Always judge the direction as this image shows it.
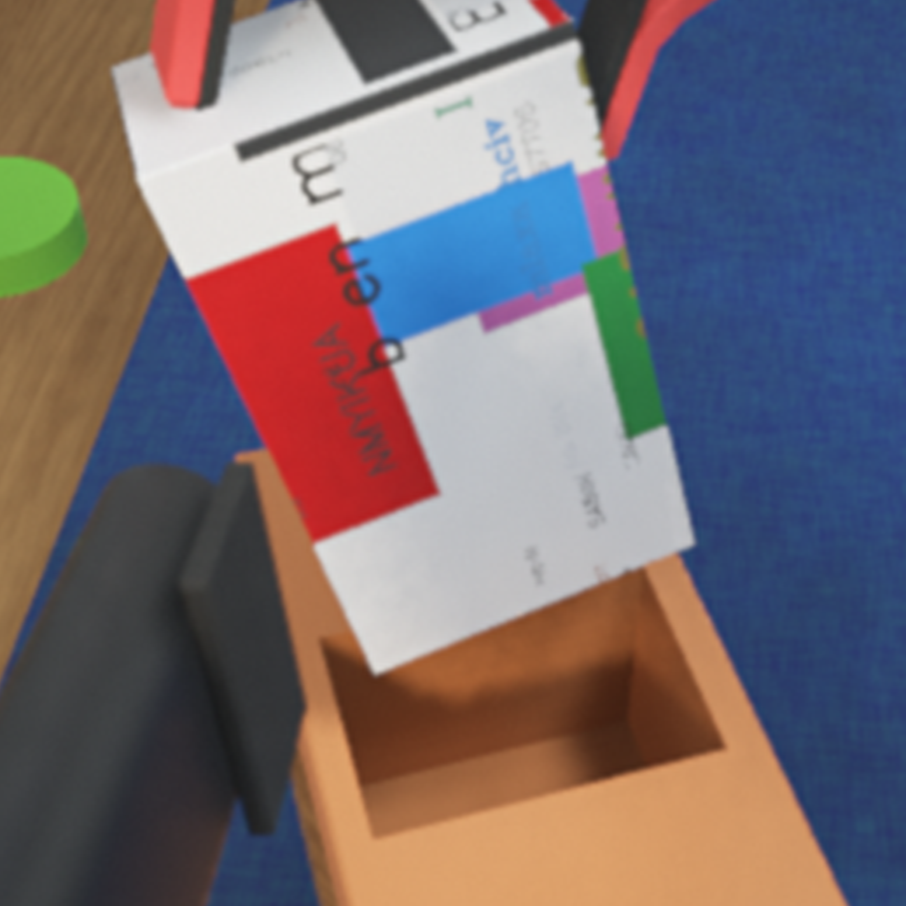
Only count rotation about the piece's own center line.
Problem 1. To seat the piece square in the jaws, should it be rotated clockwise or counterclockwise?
counterclockwise
